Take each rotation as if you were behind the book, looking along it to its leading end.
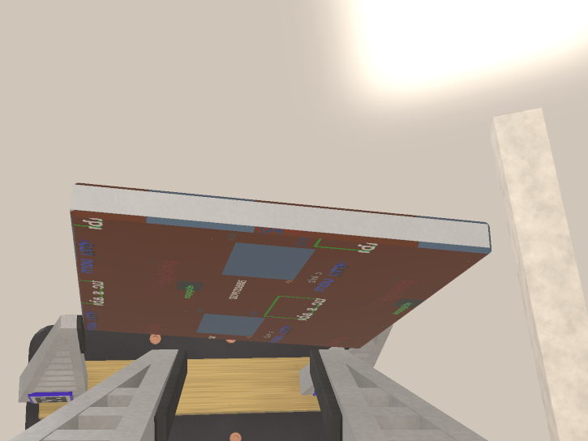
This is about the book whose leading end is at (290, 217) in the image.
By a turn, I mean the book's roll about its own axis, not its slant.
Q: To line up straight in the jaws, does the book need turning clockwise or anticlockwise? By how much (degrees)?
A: clockwise, 4.6°
